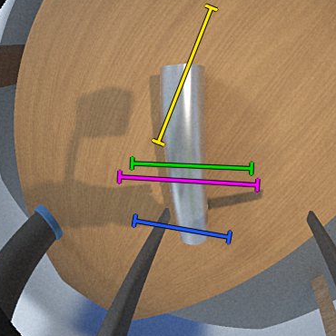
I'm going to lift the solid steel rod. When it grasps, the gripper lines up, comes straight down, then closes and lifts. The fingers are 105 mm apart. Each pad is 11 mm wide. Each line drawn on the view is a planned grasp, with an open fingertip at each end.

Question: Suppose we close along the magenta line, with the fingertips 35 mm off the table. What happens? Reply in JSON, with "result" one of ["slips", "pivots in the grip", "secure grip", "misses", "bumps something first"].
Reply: {"result": "misses"}
